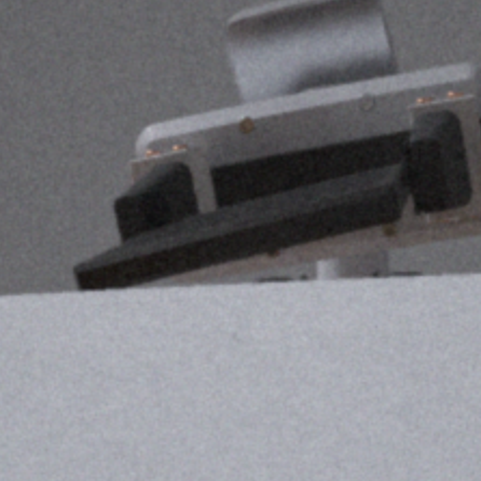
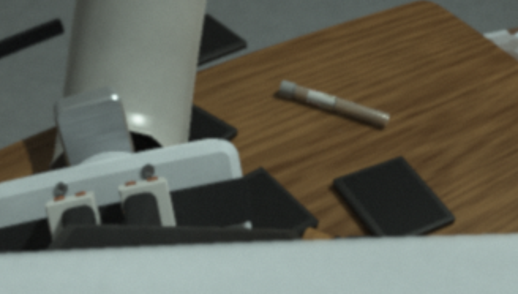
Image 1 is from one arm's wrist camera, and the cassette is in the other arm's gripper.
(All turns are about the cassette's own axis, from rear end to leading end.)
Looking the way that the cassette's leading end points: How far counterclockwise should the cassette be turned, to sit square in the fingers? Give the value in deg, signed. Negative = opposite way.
+4
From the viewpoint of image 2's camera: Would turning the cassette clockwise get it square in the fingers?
No
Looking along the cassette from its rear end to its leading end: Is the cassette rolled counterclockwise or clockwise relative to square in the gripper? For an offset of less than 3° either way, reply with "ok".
Clockwise
